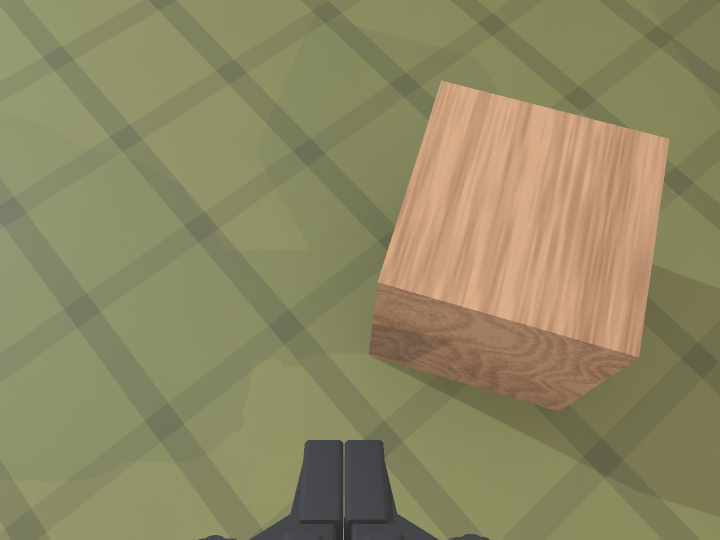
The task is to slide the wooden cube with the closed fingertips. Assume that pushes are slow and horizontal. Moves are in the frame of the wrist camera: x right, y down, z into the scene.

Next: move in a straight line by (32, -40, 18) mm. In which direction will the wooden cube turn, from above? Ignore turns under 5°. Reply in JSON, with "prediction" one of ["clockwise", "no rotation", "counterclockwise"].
{"prediction": "no rotation"}
